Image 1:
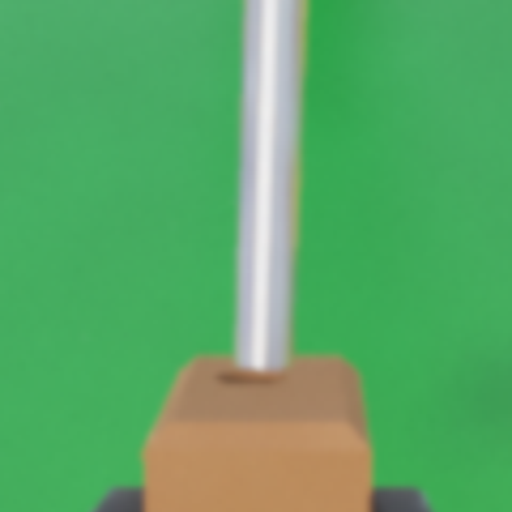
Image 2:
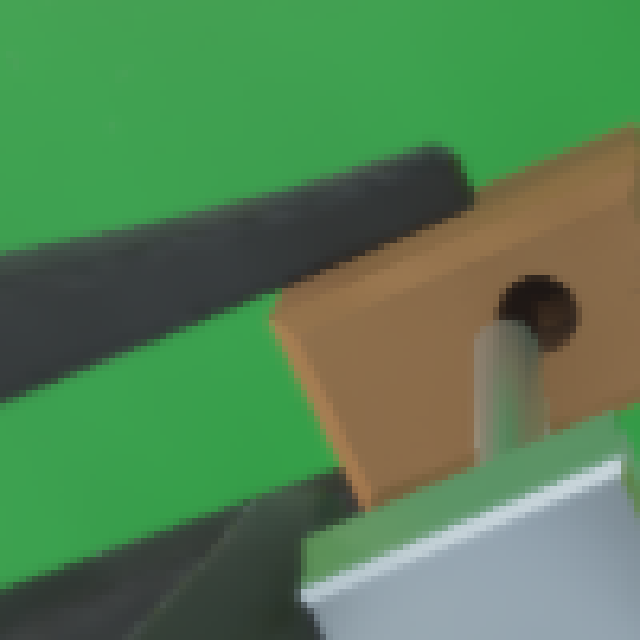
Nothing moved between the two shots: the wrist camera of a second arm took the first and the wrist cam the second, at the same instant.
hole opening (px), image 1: (250,377)
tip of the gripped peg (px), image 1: (263,363)
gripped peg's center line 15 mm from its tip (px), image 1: (270,160)
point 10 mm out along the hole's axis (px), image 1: (249,247)
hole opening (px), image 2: (538,314)
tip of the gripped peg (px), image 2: (506,352)
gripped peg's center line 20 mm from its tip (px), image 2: (514,458)
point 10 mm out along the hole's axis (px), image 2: (534,358)
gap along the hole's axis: 1.6 mm
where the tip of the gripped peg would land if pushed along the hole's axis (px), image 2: (507,345)
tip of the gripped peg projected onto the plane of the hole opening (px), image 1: (264,384)

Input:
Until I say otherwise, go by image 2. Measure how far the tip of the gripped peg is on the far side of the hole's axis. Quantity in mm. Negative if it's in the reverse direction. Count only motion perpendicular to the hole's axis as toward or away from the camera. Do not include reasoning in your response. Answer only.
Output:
2.4

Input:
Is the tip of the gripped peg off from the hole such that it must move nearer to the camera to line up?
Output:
yes

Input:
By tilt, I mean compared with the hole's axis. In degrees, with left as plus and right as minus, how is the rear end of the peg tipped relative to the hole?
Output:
-4°

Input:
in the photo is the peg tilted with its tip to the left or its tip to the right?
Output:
left

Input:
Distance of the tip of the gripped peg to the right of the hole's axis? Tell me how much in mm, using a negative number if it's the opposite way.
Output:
-1.8

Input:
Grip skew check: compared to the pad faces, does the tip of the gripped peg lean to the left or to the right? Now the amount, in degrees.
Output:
4° left

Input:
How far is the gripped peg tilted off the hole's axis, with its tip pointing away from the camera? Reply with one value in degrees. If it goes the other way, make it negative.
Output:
-1

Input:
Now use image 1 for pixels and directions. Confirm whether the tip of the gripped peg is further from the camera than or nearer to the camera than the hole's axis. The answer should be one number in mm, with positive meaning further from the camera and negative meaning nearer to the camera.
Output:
-2.8

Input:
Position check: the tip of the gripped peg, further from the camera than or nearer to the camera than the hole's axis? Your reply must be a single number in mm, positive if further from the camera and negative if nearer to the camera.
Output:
-2.8

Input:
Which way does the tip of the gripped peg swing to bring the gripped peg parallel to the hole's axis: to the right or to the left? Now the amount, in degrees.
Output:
2° right

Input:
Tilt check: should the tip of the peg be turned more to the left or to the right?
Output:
right

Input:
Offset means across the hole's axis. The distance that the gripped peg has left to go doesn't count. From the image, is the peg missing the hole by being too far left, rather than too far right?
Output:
No
